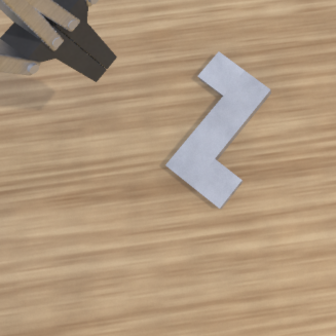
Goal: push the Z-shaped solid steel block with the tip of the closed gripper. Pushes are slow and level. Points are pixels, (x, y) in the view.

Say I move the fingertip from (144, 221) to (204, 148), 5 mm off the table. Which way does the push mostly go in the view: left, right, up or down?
up

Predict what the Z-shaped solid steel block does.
It slides along with almost no turn.
